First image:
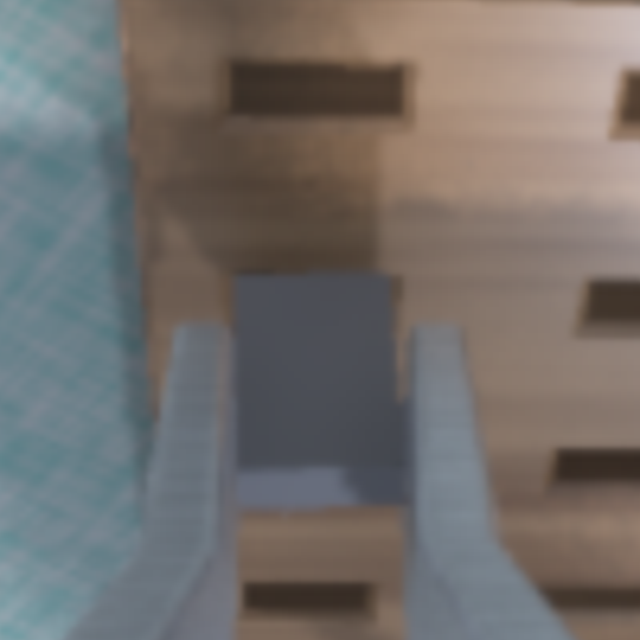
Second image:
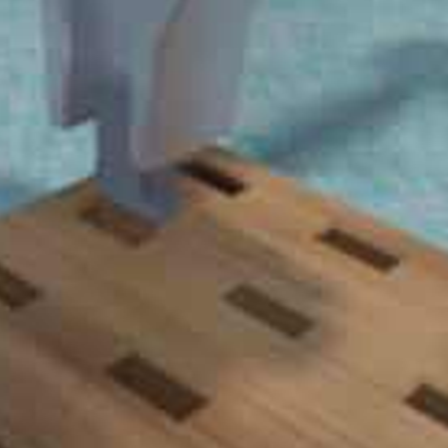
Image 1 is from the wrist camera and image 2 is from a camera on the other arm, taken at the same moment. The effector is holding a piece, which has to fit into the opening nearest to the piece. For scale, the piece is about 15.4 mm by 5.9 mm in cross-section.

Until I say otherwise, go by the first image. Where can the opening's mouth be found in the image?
(311, 304)

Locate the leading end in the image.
(310, 293)

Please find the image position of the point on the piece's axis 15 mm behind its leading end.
(317, 407)

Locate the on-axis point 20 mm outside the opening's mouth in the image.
(310, 454)

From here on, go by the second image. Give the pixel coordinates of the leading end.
(132, 201)

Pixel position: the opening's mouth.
(116, 220)

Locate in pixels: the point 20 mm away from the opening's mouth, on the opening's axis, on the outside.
(118, 127)

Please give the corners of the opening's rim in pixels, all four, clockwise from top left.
(74, 210), (100, 198), (159, 230), (134, 244)

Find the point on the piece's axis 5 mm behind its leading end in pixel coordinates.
(134, 179)

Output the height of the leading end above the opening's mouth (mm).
2.6

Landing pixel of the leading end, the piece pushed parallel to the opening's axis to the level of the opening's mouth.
(132, 212)

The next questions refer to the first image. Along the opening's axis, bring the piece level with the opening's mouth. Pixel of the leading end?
(311, 275)

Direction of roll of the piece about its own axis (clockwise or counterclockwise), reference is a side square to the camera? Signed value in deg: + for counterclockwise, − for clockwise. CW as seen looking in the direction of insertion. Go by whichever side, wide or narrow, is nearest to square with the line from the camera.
-2

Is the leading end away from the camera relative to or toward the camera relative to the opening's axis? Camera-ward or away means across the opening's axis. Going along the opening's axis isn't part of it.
toward

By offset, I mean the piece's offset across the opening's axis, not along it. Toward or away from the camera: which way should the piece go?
Away from the camera
